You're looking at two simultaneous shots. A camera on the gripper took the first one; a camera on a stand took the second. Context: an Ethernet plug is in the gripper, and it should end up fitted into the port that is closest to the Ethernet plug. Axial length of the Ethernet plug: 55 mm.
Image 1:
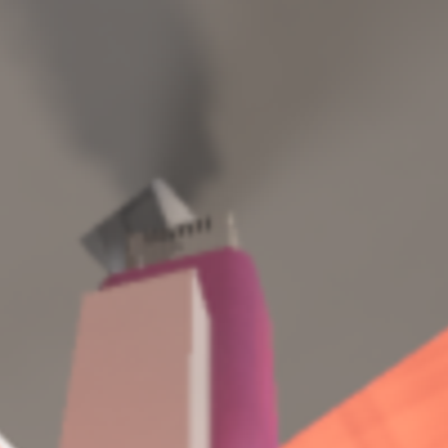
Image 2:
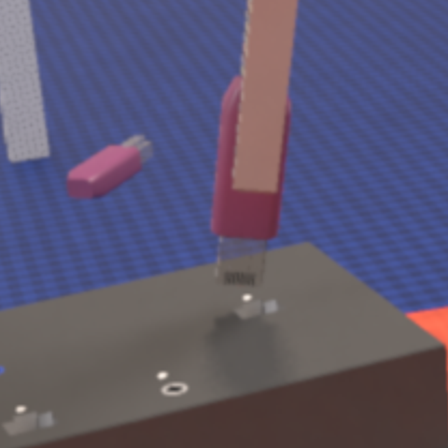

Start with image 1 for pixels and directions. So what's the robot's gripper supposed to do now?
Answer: Swing the Ethernet plug's rear end 10° right and 9° to the far side, pivoting on its leading end. Roll it 22° counterclockwise, as seen from its rear end. Move the Ethernet plug 4.5 mm left. Then slide it straight in.
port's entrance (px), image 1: (136, 229)
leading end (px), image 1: (186, 249)
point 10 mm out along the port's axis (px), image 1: (151, 271)
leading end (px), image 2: (239, 279)
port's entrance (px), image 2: (259, 309)
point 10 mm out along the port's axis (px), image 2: (256, 273)
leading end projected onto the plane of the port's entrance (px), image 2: (242, 311)
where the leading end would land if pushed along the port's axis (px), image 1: (171, 212)
